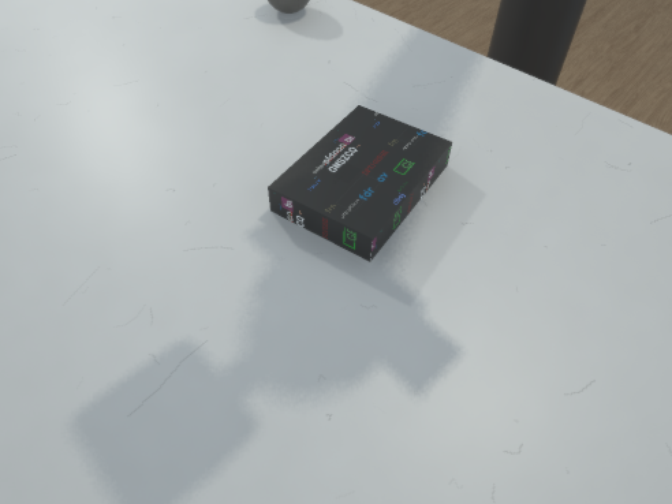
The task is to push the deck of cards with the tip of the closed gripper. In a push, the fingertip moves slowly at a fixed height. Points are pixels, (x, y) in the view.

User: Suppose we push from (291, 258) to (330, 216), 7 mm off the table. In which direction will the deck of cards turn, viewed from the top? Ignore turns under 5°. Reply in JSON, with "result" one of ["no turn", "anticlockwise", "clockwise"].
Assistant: {"result": "no turn"}
